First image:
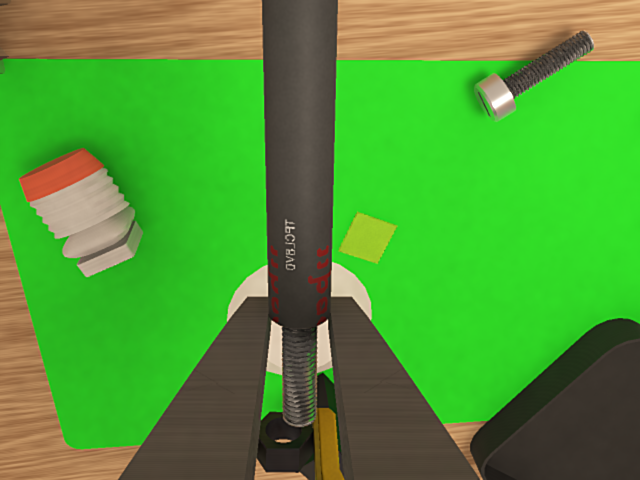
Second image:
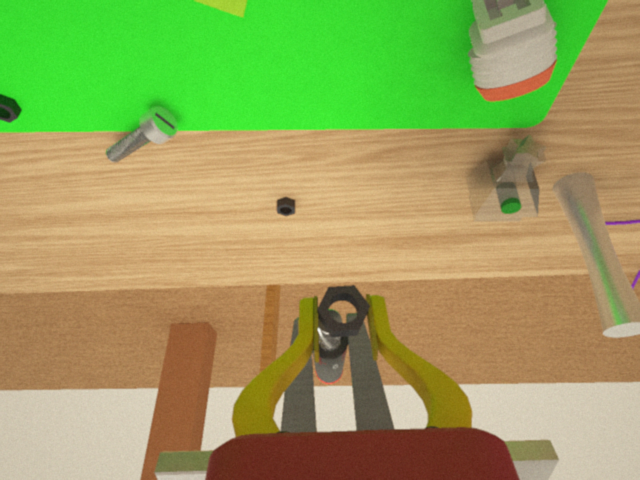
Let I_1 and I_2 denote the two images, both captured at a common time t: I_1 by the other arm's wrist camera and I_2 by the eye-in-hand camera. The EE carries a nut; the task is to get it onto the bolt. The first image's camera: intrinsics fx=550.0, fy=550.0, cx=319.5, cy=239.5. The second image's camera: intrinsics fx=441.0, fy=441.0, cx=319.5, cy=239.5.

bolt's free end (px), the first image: (299, 416)
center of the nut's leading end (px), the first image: (283, 429)
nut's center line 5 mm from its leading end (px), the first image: (283, 442)
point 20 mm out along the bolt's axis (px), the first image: (299, 470)
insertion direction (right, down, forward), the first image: [0.01, -0.94, -0.35]
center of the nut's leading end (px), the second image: (342, 314)
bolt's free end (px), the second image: (329, 321)
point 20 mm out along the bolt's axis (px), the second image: (329, 306)
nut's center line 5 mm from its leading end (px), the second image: (343, 310)
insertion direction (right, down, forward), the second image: [0.02, 0.42, 0.91]
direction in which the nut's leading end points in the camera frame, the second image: [-0.01, 0.44, 0.90]
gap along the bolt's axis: 5 mm
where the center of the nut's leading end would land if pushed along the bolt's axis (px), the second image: (341, 318)
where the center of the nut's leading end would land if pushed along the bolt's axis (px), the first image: (283, 415)
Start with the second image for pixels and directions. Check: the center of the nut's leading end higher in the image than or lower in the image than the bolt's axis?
higher
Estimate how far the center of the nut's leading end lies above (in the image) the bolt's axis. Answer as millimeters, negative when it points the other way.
1
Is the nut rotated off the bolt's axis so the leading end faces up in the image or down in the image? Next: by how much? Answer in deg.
down, 2°
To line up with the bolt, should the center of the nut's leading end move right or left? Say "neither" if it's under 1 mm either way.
left
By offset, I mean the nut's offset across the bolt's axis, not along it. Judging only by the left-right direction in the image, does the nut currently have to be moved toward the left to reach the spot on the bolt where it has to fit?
Yes
